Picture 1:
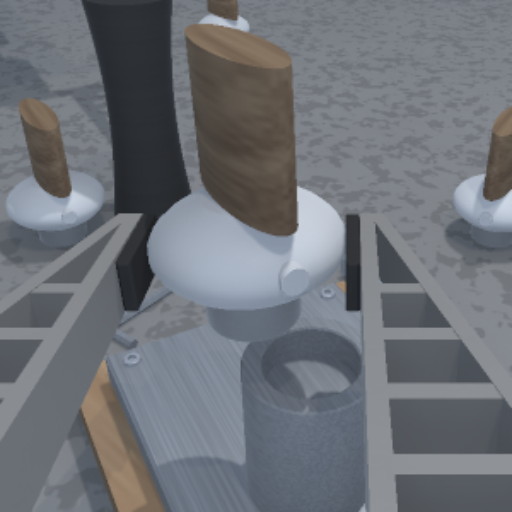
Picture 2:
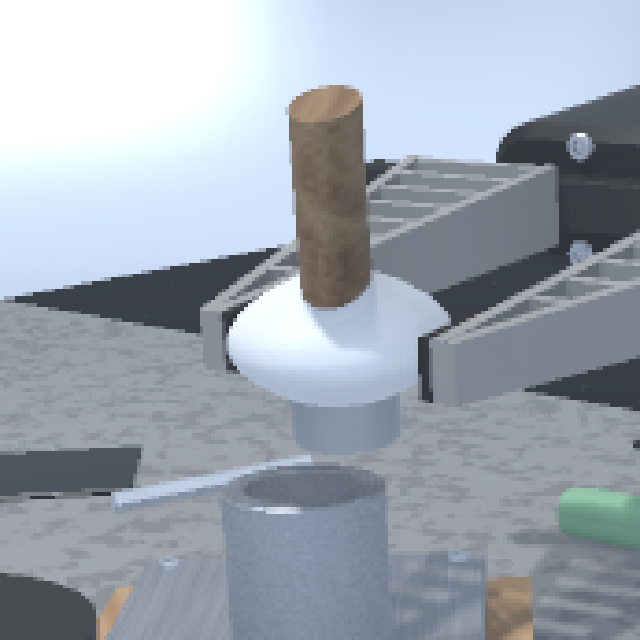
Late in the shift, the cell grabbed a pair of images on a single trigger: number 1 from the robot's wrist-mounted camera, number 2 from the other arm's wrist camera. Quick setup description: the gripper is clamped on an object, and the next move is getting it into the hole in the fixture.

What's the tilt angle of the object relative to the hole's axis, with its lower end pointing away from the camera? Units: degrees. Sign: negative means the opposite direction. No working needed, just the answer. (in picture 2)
+4
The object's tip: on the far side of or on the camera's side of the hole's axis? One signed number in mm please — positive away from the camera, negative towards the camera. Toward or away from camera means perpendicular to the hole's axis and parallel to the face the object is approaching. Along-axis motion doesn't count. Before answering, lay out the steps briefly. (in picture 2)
Picture 2: lower end at (346, 437), hole at (302, 485)
Picture 1: lower end at (254, 314), hole at (311, 360)
Let g be the gap along the axis, d the offset away from picture 2's camera, and s the offset to the right in picture 2
s ≈ 7.3 mm
In picture 2 it looks 6.9 mm out along the axis: 0.96 g + 0.27 d = 6.9
In picture 1 it looks 8.3 mm out along the axis: 0.73 g - 0.56 d - 0.39 s = 8.3
Solving: g = 9.4 mm, d = -7.7 mm
Answer: -7.7
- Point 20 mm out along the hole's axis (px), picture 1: (311, 274)
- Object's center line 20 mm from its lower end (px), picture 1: (247, 217)
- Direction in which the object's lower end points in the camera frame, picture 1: [0.00, 0.88, 0.47]
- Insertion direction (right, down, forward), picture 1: [-0.03, 0.85, 0.52]
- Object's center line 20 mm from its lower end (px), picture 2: (338, 308)
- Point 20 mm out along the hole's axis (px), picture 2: (294, 360)
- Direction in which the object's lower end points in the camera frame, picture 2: [0.05, 0.89, 0.46]
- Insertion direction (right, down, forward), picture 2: [0.04, 0.92, 0.40]
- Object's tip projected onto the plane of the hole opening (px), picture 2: (350, 496)
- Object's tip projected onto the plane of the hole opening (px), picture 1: (256, 353)
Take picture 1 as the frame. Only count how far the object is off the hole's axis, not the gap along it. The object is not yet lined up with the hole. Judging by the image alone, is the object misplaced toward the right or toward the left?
Toward the left
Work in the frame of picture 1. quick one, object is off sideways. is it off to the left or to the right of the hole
to the left
